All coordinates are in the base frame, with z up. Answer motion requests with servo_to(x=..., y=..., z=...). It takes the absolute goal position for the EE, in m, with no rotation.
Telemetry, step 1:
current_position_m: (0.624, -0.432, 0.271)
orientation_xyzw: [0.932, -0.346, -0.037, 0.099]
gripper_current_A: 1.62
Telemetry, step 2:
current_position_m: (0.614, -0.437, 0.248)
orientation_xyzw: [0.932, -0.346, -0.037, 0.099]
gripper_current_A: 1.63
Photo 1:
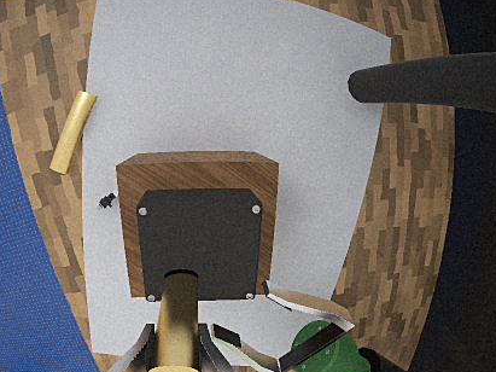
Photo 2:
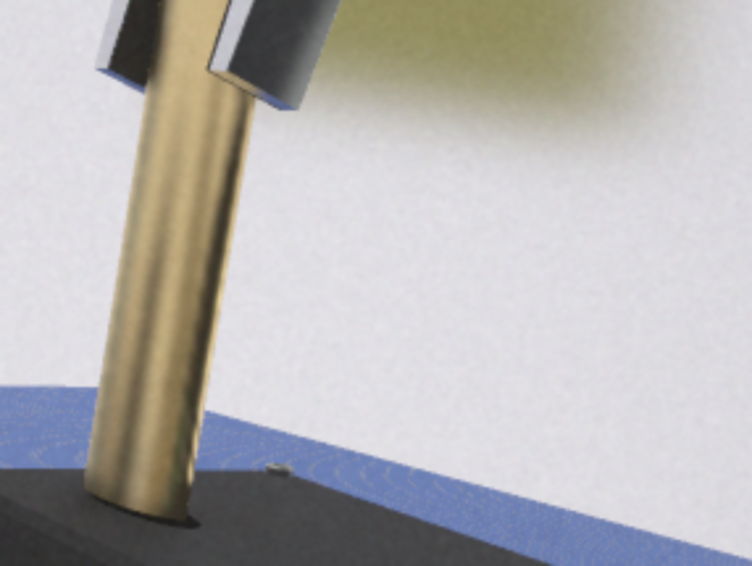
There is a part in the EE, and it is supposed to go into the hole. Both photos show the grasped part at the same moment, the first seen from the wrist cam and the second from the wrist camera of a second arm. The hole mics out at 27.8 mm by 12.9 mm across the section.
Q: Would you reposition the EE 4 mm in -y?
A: servo_to(x=0.614, y=-0.441, z=0.248)
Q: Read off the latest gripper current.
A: 1.63 A
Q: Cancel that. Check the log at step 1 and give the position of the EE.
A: (0.624, -0.432, 0.271)
